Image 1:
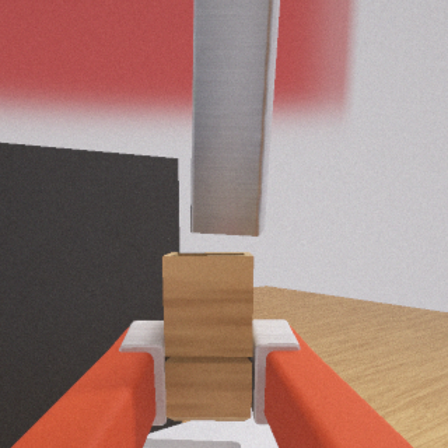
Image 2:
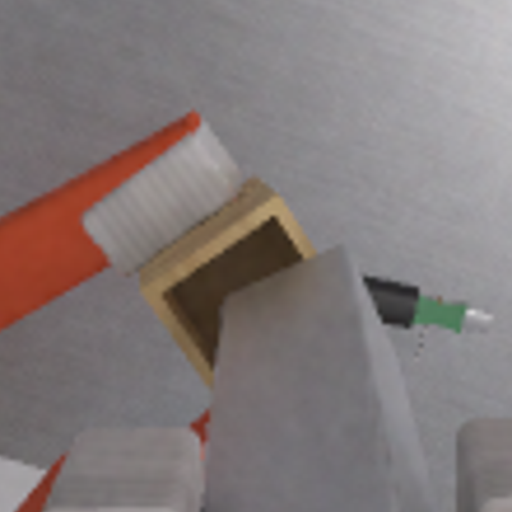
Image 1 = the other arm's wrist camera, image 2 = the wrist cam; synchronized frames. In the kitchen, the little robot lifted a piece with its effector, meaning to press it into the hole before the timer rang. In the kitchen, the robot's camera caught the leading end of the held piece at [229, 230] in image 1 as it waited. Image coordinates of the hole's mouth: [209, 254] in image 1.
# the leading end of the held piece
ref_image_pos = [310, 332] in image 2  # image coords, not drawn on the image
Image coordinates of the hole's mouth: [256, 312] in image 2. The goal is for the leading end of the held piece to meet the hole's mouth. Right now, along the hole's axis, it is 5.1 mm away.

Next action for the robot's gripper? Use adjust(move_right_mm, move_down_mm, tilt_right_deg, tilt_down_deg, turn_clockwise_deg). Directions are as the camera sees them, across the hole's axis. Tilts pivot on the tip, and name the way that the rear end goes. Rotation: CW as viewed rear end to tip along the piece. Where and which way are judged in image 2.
adjust(-5.5, -1.5, 5, -6, -9)
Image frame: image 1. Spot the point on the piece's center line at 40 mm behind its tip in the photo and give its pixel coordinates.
[237, 25]
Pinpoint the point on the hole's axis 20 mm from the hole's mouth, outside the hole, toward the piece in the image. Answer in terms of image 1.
[209, 158]
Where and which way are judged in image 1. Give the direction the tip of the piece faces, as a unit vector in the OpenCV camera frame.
[-0.03, 0.94, 0.34]
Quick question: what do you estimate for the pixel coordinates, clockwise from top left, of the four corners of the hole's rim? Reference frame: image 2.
[159, 294], [275, 214], [351, 329], [238, 407]
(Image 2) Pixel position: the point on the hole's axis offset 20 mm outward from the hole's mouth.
[272, 341]
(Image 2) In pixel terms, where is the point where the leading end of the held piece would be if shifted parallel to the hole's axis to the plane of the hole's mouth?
[305, 325]
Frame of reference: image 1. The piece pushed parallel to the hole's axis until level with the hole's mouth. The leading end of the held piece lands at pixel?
[229, 253]
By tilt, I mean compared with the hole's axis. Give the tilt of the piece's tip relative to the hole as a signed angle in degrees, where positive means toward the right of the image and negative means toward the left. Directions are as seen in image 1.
-2°
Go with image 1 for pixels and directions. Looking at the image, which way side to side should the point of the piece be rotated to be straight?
Right
